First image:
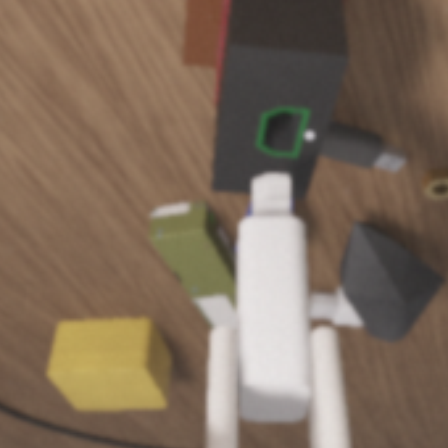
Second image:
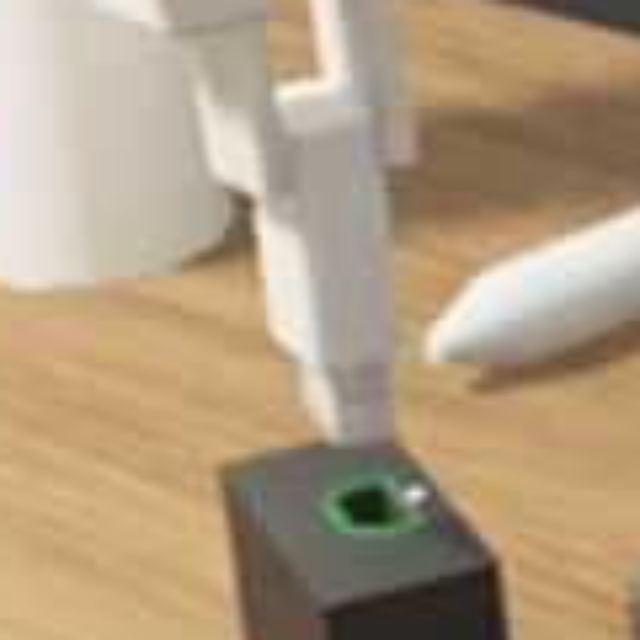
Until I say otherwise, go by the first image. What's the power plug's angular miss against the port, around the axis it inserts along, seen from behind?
6.5 degrees counterclockwise
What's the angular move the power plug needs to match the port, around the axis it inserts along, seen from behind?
6.5 degrees clockwise
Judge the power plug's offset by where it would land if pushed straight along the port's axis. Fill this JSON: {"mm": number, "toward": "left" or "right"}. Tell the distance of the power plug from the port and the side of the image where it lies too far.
{"mm": 3.1, "toward": "left"}
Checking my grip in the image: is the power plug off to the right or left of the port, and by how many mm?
Left, 3.1 mm
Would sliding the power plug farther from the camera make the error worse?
Yes
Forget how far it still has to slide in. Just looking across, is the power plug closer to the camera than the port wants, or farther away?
farther away
